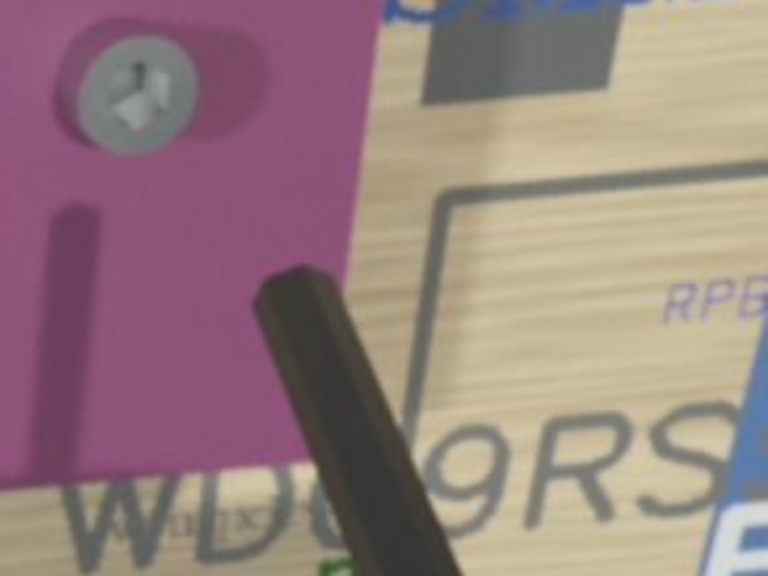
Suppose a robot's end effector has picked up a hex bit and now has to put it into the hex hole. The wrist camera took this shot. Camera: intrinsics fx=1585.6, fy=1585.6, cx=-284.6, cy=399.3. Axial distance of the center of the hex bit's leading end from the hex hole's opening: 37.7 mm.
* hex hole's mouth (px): (137, 96)
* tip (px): (289, 285)
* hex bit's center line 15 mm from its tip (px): (357, 450)
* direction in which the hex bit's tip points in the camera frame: [-0.13, -0.83, 0.55]
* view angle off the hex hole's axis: 25°
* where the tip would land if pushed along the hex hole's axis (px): (134, 135)
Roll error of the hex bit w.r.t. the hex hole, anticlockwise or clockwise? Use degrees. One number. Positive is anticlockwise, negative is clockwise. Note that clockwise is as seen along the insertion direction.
-1
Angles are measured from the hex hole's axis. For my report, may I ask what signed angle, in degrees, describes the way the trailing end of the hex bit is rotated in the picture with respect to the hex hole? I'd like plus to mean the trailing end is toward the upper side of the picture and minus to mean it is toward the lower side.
-29°
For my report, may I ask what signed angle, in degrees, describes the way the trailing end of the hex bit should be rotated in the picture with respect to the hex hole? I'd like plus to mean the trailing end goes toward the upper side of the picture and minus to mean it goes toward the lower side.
+29°
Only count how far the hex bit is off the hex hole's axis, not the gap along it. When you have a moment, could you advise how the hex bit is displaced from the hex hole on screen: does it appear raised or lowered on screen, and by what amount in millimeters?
Lowered, 4.0 mm
